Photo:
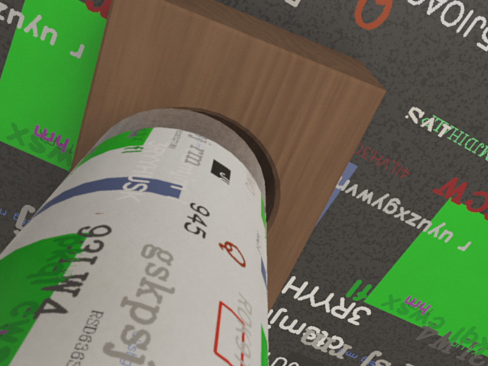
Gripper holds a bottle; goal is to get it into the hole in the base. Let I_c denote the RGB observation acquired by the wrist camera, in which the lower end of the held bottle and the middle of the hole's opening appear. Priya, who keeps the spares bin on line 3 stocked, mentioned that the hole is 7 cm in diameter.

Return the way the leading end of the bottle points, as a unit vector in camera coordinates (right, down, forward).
[-0.01, -0.42, 0.91]
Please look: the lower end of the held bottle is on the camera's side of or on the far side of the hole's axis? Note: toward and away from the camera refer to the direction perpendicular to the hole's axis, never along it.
Camera's side
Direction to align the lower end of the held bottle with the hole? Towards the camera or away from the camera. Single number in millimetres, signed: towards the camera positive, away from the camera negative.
-14
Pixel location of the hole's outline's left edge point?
(102, 168)
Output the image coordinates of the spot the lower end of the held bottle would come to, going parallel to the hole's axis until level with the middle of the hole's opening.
(187, 160)
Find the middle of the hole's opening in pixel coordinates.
(188, 194)
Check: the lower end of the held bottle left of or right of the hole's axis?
Left
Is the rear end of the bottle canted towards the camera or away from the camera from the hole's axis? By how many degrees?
0 deg
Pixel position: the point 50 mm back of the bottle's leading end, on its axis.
(141, 291)
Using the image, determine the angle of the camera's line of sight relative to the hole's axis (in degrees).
31 deg
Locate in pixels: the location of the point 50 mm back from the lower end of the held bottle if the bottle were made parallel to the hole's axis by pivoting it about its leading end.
(142, 292)
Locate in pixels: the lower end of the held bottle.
(177, 190)
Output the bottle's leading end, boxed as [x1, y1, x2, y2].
[94, 112, 259, 257]
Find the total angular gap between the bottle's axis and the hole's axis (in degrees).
0 deg
